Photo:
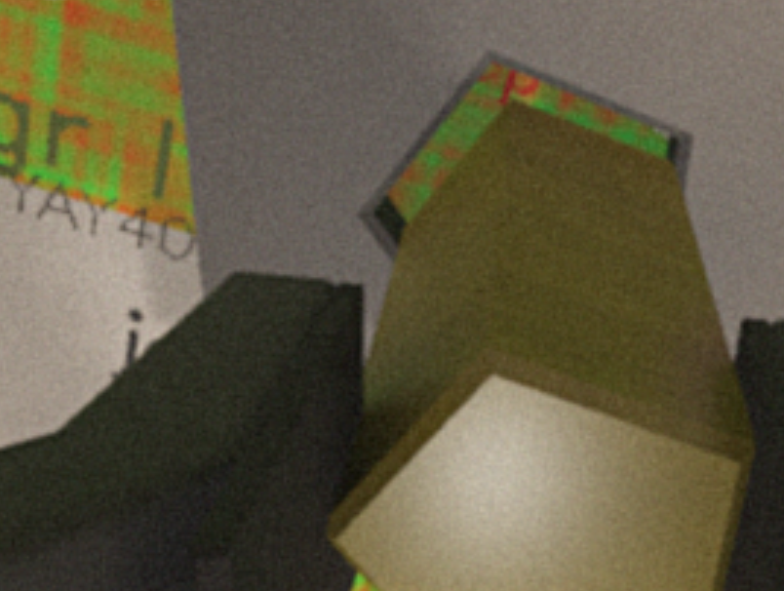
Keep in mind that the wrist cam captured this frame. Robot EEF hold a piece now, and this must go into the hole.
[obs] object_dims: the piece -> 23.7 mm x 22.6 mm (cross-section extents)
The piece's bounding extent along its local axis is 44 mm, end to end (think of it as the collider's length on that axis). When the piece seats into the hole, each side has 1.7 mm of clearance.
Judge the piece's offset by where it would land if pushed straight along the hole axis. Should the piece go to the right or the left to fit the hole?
It should go to the left.
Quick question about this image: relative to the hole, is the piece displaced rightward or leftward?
It's displaced rightward.
